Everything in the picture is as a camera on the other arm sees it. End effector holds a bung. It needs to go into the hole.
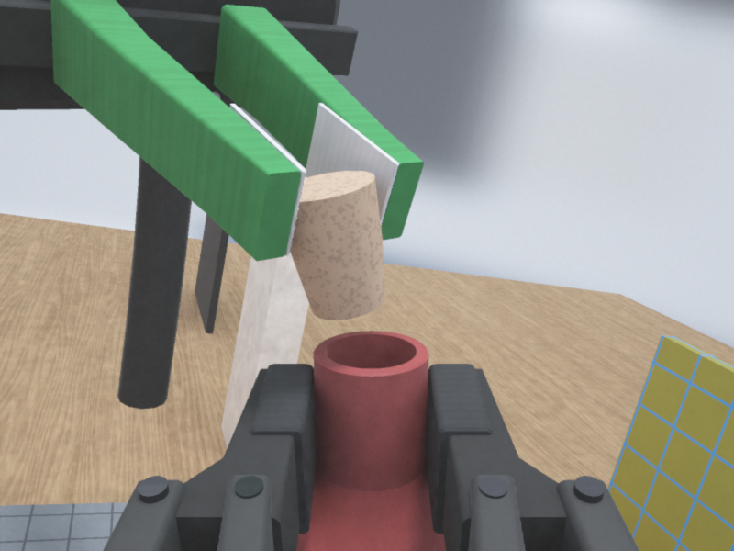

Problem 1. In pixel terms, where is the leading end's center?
(348, 302)
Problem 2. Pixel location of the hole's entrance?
(371, 350)
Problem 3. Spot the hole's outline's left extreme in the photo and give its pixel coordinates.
(325, 350)
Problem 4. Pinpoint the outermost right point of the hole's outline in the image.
(416, 350)
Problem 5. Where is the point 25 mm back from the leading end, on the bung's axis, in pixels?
(324, 185)
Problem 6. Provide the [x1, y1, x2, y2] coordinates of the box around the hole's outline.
[325, 334, 416, 368]
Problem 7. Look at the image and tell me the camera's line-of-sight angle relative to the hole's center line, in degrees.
67.8°
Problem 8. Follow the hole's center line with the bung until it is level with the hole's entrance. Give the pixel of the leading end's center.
(348, 352)
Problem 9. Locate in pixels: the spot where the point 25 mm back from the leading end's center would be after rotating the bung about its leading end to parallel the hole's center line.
(347, 180)
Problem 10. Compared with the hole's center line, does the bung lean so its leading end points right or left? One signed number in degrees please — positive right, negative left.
9.8
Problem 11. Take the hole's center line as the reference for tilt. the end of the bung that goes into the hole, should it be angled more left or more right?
left
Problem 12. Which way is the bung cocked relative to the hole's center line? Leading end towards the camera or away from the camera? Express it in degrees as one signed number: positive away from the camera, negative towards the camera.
7.3
